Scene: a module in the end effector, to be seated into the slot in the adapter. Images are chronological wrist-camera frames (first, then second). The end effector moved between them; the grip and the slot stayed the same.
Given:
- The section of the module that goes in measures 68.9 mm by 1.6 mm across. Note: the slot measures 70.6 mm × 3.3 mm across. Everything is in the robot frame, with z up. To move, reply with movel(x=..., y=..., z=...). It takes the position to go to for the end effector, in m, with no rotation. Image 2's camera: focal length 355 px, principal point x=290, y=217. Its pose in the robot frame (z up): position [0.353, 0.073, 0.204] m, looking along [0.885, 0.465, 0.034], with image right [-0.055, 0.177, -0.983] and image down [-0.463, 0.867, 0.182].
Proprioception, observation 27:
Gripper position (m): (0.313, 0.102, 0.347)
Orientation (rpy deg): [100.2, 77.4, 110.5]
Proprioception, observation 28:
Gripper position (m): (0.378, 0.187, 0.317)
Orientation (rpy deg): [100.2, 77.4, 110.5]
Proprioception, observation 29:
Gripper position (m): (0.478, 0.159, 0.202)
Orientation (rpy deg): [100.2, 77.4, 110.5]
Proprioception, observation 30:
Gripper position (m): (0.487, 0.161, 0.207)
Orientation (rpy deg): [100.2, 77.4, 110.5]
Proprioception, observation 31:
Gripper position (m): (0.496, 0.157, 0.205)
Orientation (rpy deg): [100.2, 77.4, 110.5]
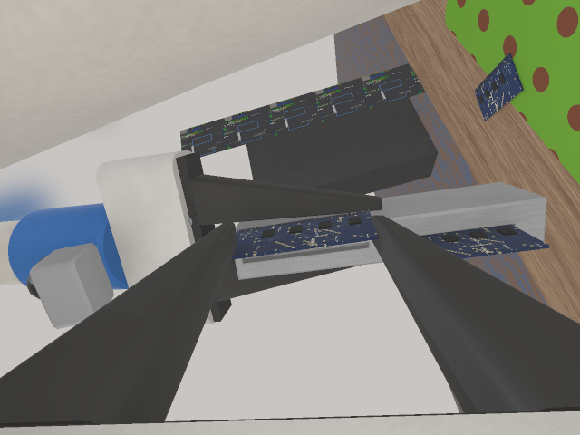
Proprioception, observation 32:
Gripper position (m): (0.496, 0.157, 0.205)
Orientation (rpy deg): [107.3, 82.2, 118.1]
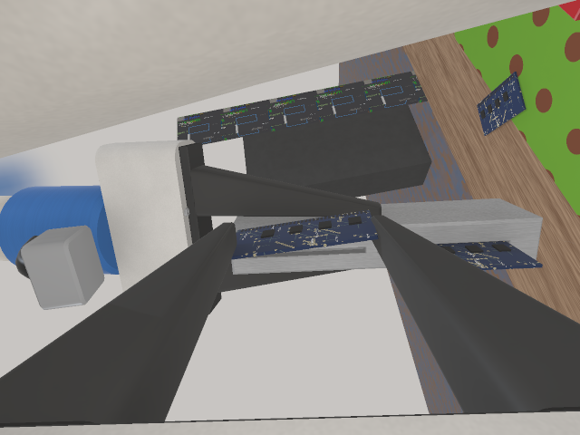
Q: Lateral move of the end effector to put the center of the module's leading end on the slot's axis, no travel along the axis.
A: movel(x=0.492, y=0.177, z=0.209)

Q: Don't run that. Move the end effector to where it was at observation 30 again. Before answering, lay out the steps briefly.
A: Now at (0.496, 0.157, 0.205)
Move by (-0.009, 0.004, 0.002)
x: 0.496 - 0.009 = 0.487
y: 0.157 + 0.004 = 0.161
z: 0.205 + 0.002 = 0.207
Answer: movel(x=0.487, y=0.161, z=0.207)
